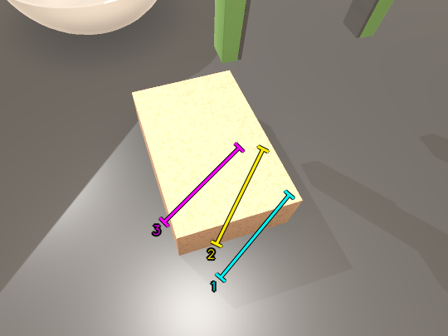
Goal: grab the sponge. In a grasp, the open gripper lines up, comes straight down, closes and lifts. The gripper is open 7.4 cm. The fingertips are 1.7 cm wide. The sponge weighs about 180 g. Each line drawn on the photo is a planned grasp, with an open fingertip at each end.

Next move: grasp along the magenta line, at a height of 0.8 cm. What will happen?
A finger hits the sponge on the way in.
